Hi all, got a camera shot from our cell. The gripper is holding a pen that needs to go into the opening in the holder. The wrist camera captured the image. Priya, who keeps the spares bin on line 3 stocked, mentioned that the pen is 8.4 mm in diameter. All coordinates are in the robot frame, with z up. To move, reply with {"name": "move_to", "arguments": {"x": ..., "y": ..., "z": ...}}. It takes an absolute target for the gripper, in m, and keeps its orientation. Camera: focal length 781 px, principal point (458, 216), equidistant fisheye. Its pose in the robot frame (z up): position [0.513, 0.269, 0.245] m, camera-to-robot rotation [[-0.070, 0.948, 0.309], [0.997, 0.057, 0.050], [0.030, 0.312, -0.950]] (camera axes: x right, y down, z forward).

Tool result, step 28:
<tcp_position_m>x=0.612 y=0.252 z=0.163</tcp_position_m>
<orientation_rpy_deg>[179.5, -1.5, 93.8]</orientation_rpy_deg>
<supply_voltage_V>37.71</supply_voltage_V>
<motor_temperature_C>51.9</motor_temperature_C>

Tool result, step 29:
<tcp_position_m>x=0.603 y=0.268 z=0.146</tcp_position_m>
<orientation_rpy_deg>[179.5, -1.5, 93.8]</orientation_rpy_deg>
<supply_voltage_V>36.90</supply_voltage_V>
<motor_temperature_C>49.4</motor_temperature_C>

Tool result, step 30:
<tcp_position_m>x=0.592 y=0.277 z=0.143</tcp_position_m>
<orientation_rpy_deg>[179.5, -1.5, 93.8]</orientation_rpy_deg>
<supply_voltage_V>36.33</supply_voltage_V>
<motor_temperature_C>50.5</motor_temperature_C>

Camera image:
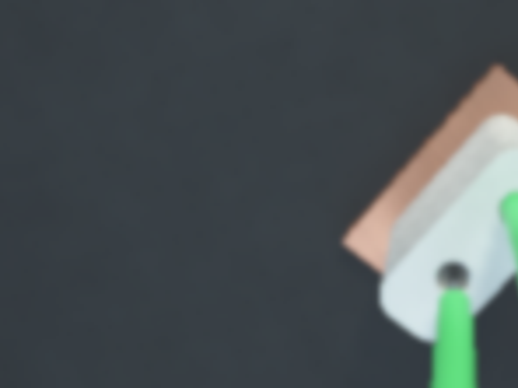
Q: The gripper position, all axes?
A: x=0.592 y=0.277 z=0.143
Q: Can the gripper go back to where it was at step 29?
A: {"name": "move_to", "arguments": {"x": 0.603, "y": 0.268, "z": 0.146}}
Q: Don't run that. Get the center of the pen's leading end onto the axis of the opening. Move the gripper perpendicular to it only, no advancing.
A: {"name": "move_to", "arguments": {"x": 0.592, "y": 0.277, "z": 0.143}}
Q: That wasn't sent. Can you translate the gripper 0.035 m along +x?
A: {"name": "move_to", "arguments": {"x": 0.627, "y": 0.277, "z": 0.143}}
